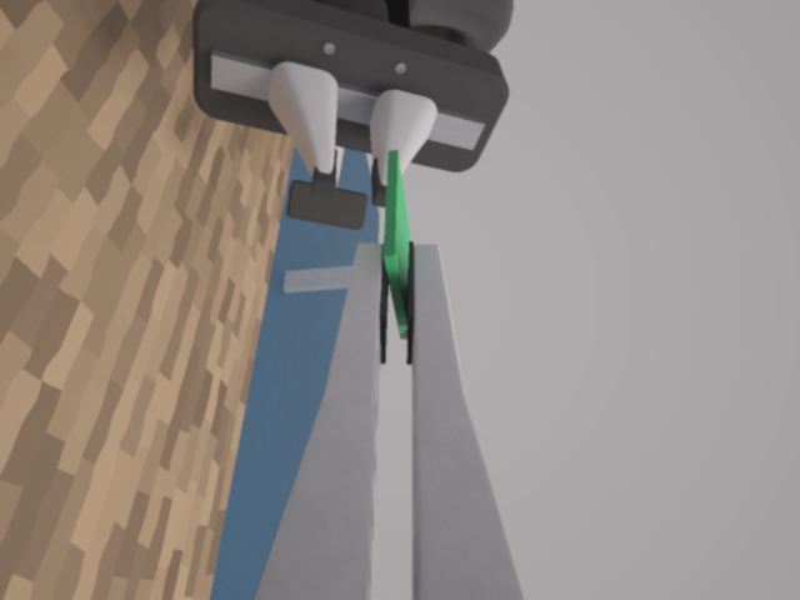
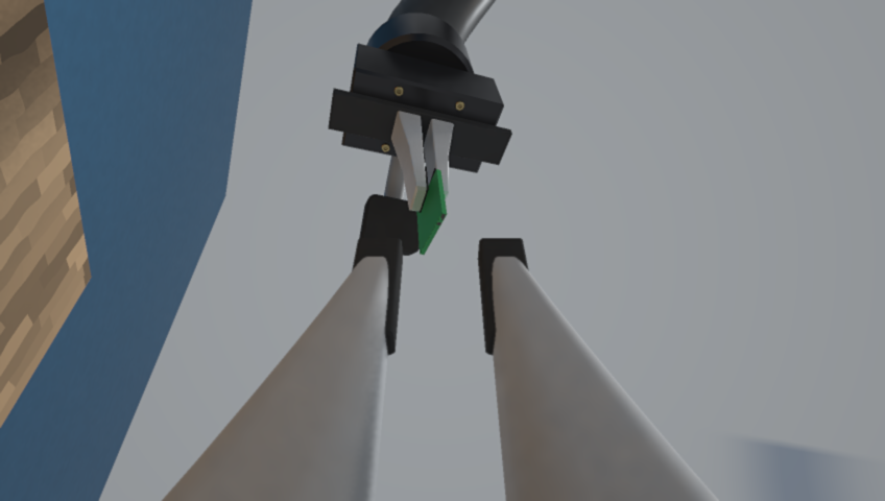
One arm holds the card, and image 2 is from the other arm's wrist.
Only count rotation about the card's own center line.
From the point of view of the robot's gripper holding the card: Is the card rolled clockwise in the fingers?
No
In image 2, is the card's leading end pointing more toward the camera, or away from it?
Toward
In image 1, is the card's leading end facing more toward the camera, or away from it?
Away
